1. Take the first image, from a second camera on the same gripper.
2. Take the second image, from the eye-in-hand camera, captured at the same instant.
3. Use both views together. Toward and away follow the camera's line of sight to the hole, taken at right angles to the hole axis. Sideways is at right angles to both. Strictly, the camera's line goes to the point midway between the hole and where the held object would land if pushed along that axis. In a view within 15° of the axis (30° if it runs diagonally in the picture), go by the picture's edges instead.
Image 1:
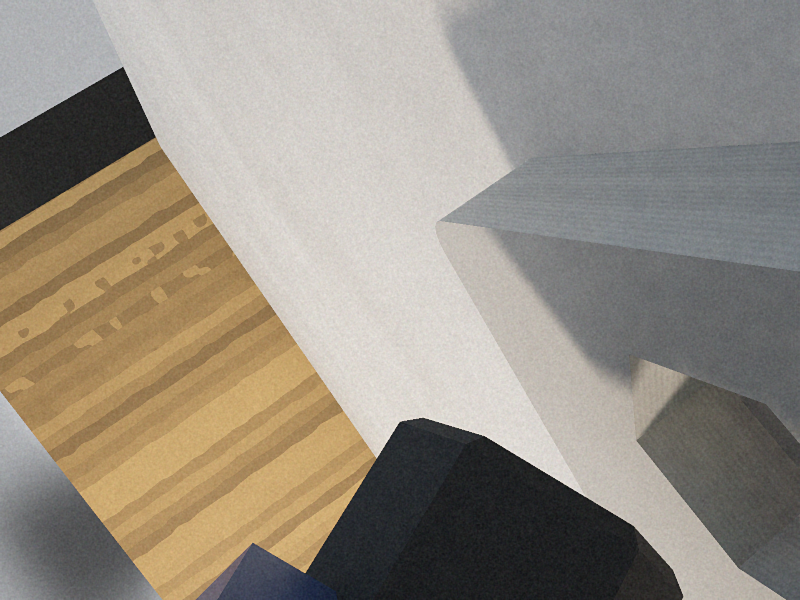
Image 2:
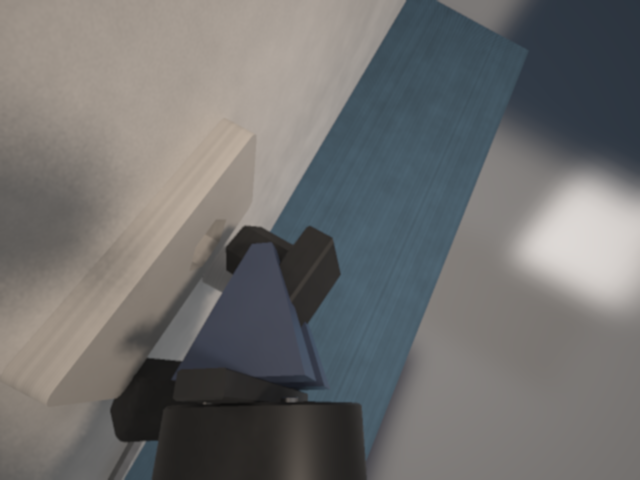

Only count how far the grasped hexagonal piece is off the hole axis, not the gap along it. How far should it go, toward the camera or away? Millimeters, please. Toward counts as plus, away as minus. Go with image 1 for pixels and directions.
+2.1 mm

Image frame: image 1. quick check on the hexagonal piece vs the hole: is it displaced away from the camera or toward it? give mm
away from the camera, 2.1 mm

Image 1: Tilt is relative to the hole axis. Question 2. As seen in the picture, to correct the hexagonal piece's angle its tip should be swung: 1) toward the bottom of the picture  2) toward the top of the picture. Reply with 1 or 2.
1

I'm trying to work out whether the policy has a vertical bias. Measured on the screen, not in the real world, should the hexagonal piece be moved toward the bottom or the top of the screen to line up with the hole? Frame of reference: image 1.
Bottom

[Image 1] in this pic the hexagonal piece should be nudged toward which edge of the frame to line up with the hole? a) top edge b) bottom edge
b

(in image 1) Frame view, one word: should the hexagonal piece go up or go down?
down
